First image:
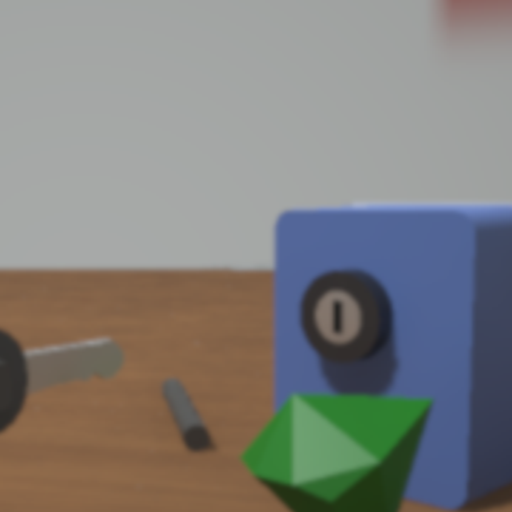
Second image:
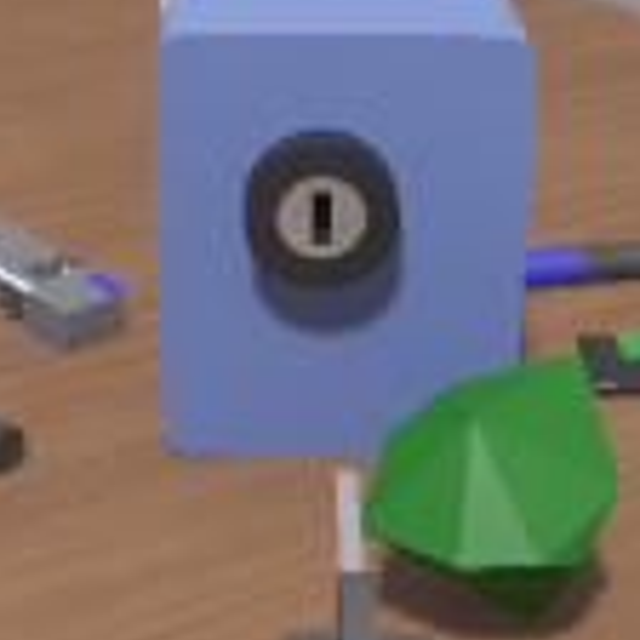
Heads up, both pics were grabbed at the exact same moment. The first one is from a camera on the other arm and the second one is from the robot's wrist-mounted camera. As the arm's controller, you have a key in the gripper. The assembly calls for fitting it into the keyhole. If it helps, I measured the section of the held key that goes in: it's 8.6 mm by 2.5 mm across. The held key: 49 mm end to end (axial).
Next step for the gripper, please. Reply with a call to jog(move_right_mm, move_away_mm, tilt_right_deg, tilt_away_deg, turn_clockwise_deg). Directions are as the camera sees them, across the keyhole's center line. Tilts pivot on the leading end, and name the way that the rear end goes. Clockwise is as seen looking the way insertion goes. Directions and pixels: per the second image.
jog(-0.3, 0.2, 0, 0, 0)
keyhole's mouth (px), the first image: (337, 317)
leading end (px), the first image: (120, 356)
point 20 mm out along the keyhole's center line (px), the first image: (294, 325)
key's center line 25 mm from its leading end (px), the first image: (30, 373)
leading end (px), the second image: (344, 488)
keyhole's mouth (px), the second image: (322, 218)
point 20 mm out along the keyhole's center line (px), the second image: (325, 269)
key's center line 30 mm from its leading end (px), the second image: (353, 636)
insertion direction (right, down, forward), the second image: [0.01, -0.46, 0.89]
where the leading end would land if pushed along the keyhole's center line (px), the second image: (323, 217)
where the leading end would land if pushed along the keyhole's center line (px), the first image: (338, 316)
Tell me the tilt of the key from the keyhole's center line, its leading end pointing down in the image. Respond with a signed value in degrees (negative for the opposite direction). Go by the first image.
0
